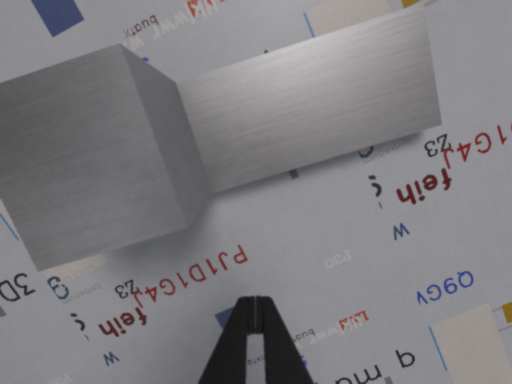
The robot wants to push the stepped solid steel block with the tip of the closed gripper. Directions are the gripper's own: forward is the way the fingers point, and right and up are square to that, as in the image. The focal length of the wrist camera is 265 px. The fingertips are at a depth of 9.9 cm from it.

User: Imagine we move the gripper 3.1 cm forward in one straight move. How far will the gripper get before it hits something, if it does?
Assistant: All the way
